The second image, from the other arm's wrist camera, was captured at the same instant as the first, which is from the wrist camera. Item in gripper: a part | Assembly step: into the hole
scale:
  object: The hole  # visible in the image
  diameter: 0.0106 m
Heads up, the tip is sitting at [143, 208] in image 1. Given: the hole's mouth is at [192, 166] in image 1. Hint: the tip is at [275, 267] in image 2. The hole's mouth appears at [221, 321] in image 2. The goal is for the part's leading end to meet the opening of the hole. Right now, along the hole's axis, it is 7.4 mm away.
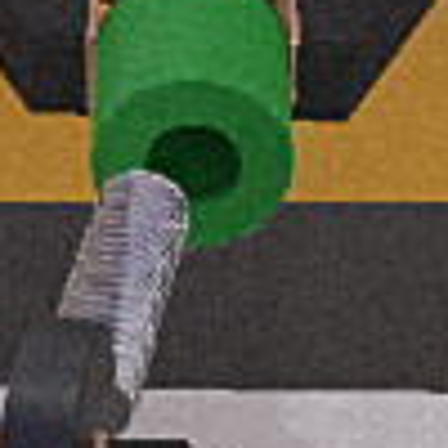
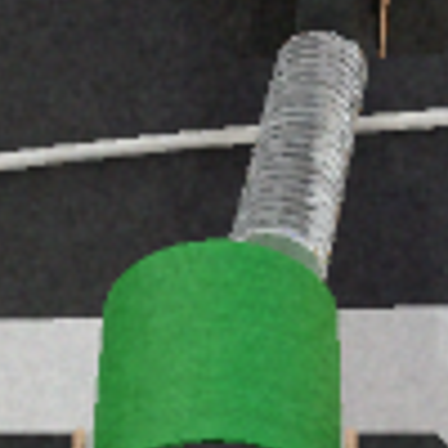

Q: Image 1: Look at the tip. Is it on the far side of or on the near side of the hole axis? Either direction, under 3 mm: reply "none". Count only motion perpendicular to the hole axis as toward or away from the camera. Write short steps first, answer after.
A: Image 1: tip at [143, 208], hole at [192, 166]
Image 2: tip at [275, 267], hole at [221, 321]
Let g be the gap along the axis, d the offset away from image 1's camera, and s the offset to the right in image 1
s ≈ -5.1 mm
In image 1 it looks 4.2 mm out along the axis: 0.56 g + 0.83 d + 0.02 s = 4.2
In image 2 it looks 5.3 mm out along the axis: 0.73 g - 0.68 d - 0.01 s = 5.3
Solving: g = 7.4 mm, d = 0.2 mm
=> none
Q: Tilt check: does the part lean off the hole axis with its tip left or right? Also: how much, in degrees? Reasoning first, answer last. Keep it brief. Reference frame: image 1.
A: Tip at [143, 208]
30 mm back along its center line: [85, 394]
If it were straight, that would be at [139, 399]
The difference has a component of 54.5 px left
At about 10.98 px/mm, that's 54.5 / 10.98 = 5.0 mm
Its tail end leans asin(5.0 / 30) = 10° that way, so its tip points right
=> 10° right
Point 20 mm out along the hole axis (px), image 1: [194, 280]
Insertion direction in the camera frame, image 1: [0.02, -0.66, 0.75]
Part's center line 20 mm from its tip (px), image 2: [306, 133]
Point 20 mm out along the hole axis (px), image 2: [225, 176]
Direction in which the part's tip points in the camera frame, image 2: [-0.17, 0.72, -0.67]
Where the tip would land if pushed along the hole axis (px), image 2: [275, 324]
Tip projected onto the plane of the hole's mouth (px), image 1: [144, 168]
